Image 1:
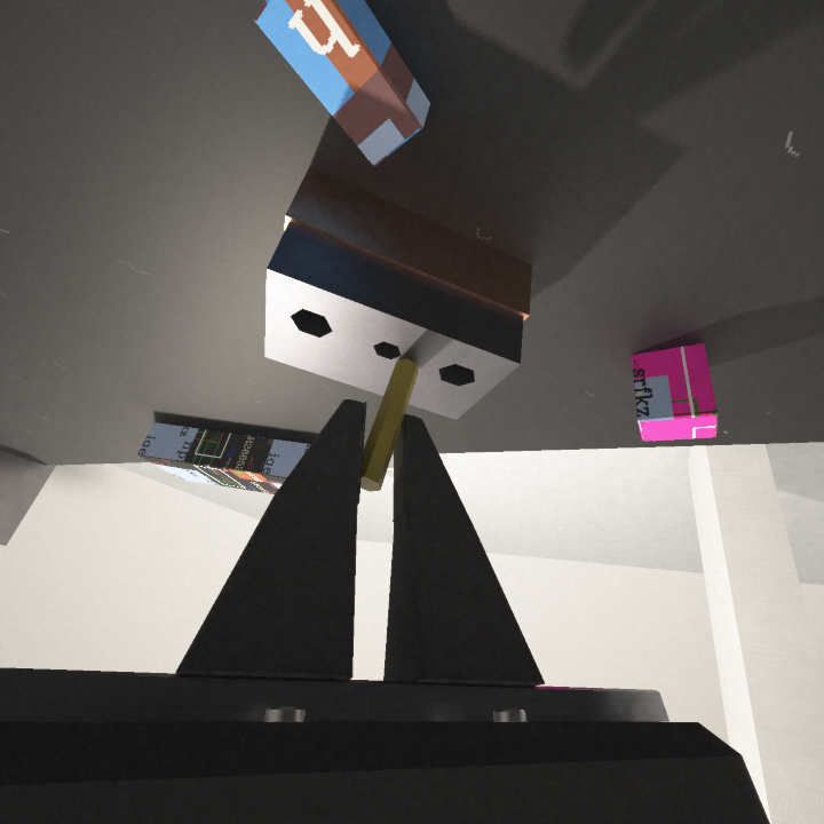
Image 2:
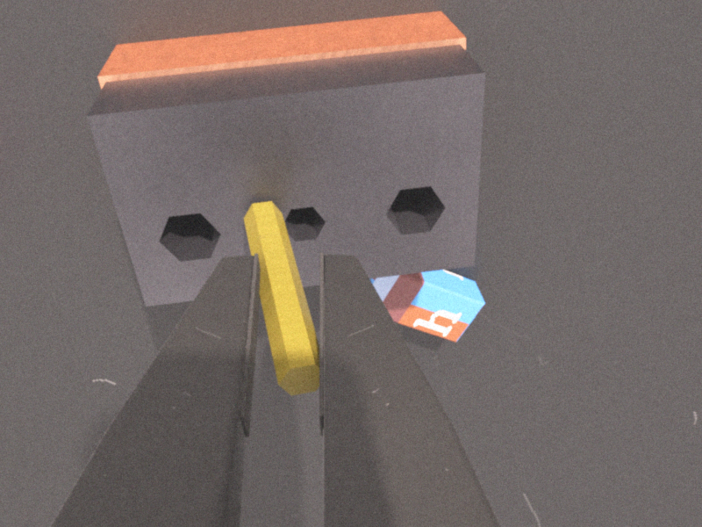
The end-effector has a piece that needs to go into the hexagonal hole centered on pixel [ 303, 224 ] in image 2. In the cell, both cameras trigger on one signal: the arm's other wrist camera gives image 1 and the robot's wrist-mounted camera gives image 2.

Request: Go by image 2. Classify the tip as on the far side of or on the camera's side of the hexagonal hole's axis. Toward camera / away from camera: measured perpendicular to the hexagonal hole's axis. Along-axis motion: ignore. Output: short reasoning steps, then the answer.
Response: Image 2: tip at (262, 215), hexagonal hole at (303, 224)
Image 1: tip at (407, 367), hexagonal hole at (387, 350)
Let g be the gap along the axis, d the offset away from image 2's camera, and s the offset to the right in image 2
s ≈ -7.9 mm
In image 2 it looks -2.6 mm out along the axis: 0.52 g + 0.85 d + 0.05 s = -2.6
In image 1 it looks 3.3 mm out along the axis: 0.82 g - 0.56 d - 0.11 s = 3.3
Solving: g = 0.8 mm, d = -3.1 mm
Answer: camera's side

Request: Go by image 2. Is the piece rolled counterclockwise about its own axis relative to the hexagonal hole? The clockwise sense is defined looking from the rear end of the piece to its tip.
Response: no

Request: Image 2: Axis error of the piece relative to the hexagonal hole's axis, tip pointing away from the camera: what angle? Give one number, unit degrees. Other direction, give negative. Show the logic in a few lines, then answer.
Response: If it were straight, the piece would be seen about 30° from end-on
It's seen about 38° from end-on
Its rear end leans 38 - 30 = 8° away from the camera, so its tip points towards the camera
Answer: -8

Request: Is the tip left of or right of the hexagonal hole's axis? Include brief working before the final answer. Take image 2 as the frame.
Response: Tip at (262, 215), hexagonal hole at (303, 224)
Gap along the axis ≈ 0.8 mm
Pushed straight in, it lands at (262, 213)
Its miss has a component of 40.1 px left
Scale that way ≈ 5.08 px/mm
Offset = 40.1 / 5.08 = 7.9 mm
Answer: left

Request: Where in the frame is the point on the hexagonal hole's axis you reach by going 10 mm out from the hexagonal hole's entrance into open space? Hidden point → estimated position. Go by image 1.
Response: (380, 379)

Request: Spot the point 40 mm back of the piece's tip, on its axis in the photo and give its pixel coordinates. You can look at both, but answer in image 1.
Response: (367, 482)

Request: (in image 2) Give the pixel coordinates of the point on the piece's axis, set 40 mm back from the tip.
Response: (302, 376)

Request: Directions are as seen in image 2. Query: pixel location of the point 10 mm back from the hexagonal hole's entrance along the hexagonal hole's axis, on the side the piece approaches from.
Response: (307, 252)

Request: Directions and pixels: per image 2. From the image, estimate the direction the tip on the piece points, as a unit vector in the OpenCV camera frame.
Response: [-0.23, -0.66, 0.72]

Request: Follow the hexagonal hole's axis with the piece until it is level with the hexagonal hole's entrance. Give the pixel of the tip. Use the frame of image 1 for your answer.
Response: (407, 365)

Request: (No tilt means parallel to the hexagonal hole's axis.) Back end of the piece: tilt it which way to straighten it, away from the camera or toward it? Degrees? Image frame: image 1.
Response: Away from the camera, 9°

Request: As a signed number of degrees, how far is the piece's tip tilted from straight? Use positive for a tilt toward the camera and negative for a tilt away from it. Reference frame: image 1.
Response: -9°

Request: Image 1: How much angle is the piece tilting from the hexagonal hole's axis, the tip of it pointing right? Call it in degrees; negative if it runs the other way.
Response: 5
